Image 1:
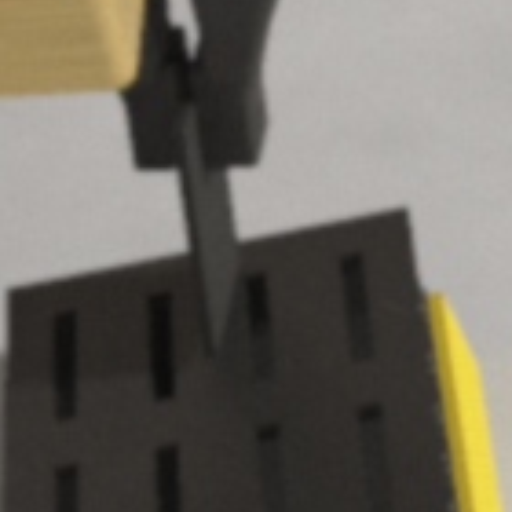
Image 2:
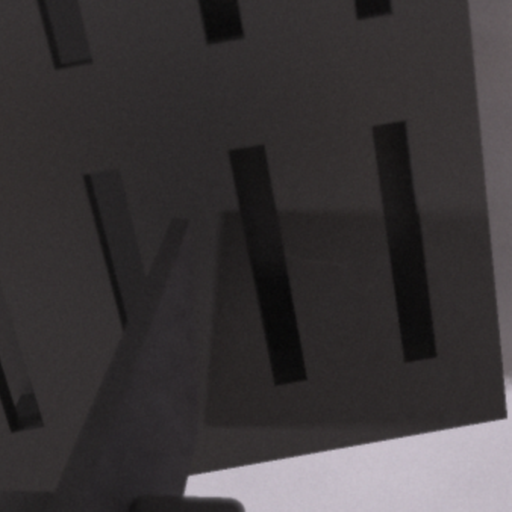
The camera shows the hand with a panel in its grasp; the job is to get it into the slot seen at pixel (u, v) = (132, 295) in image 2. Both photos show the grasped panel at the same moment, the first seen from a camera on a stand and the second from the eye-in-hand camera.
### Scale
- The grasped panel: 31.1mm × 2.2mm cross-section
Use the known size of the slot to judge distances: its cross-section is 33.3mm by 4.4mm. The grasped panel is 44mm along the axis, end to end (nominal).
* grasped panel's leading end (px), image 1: (222, 308)
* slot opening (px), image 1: (258, 326)
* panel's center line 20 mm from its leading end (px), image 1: (208, 209)
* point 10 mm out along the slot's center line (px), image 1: (246, 278)
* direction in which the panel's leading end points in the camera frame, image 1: [0.12, 0.77, 0.63]
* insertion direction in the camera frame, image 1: [0.21, 0.74, 0.63]
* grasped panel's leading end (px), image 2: (186, 331)
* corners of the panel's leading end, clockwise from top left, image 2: (172, 217), (191, 218), (198, 433), (181, 432)
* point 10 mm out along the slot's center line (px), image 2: (118, 341)
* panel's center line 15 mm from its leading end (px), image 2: (160, 415)
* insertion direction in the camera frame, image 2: [-0.08, -0.29, 0.96]
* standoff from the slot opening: 1.6 mm
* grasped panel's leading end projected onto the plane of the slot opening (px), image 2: (187, 323)
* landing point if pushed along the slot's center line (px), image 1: (224, 315)
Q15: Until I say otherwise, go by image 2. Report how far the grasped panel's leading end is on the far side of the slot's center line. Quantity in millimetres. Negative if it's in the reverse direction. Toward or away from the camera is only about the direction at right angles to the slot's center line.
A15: 2.7
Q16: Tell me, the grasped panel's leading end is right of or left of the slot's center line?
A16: right
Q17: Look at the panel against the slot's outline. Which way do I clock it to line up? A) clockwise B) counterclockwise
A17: B
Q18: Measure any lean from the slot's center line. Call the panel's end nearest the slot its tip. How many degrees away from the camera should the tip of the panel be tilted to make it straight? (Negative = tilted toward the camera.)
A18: 3°
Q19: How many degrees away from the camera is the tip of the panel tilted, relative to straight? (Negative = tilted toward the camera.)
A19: -3°
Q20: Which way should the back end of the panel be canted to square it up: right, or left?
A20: It should be canted right.
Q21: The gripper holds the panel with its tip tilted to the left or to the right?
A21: The tip is tilted to the right.
